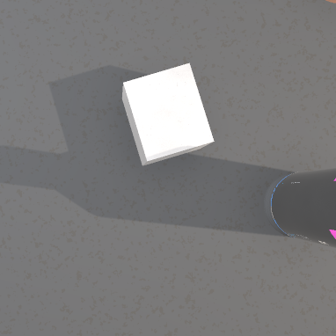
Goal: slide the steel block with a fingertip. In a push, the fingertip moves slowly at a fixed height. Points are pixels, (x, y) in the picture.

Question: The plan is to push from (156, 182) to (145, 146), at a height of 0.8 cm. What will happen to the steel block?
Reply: It slides, and turns clockwise by about 15° (seen from above).
